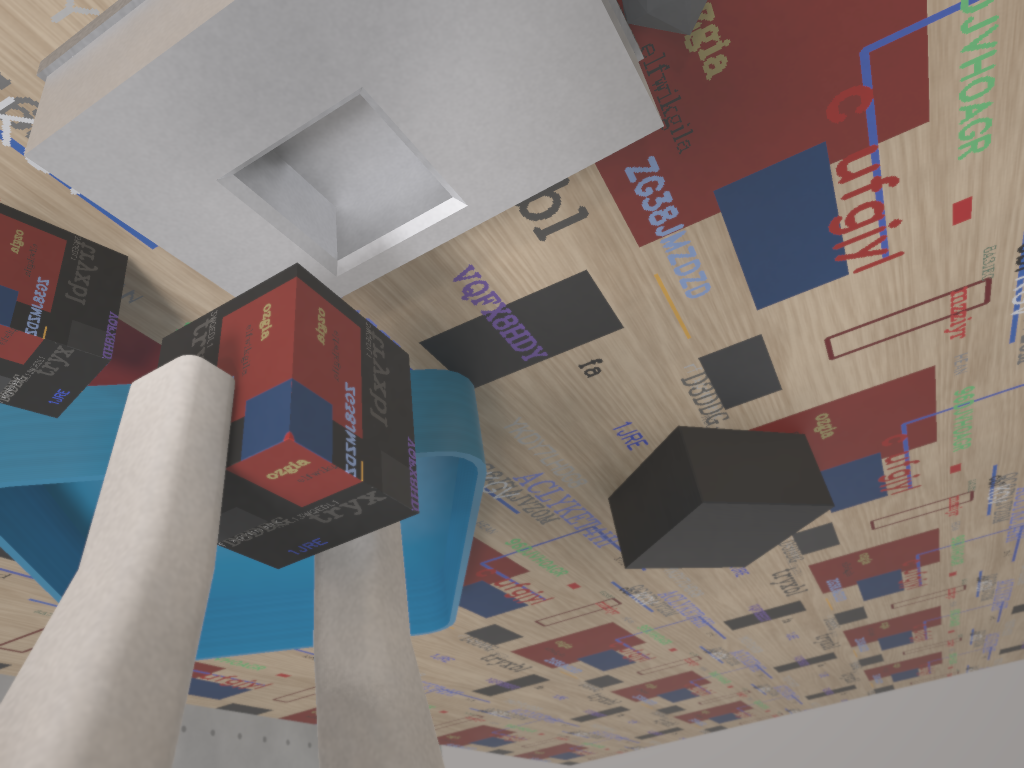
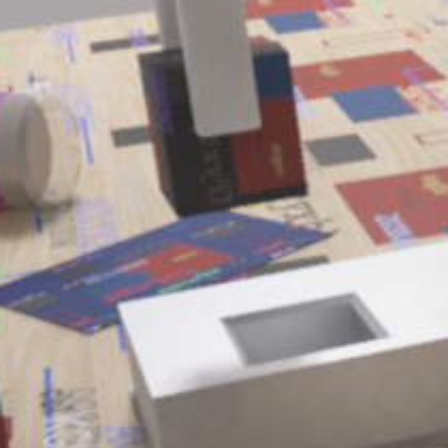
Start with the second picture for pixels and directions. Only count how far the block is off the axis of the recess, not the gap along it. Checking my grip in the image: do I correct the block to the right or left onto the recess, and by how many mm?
Right, 10.2 mm

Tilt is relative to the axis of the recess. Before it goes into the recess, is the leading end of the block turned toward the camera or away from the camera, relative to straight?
toward

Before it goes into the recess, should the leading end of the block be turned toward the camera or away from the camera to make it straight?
away

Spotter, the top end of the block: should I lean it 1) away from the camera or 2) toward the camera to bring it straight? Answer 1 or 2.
2
